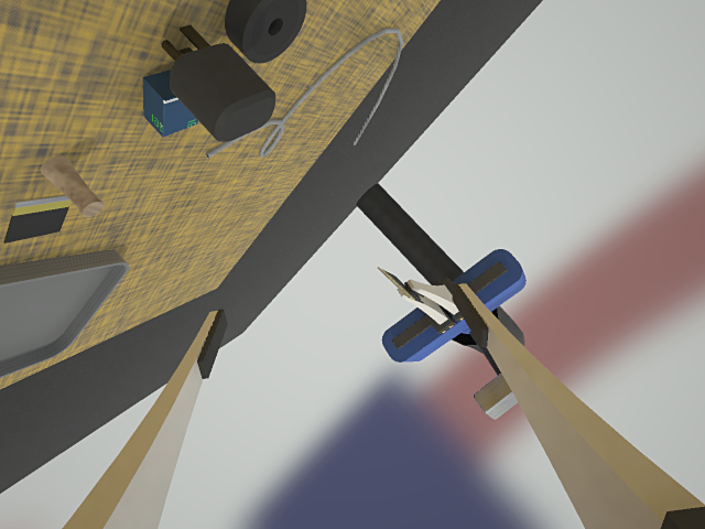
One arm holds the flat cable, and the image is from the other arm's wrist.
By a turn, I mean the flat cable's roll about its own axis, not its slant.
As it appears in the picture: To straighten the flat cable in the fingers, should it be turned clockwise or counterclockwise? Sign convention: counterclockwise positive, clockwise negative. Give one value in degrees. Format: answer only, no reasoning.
-11

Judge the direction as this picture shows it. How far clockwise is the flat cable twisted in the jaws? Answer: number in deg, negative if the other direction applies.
-11

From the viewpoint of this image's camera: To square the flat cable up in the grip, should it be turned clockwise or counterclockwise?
clockwise

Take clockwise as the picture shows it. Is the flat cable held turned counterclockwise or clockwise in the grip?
counterclockwise
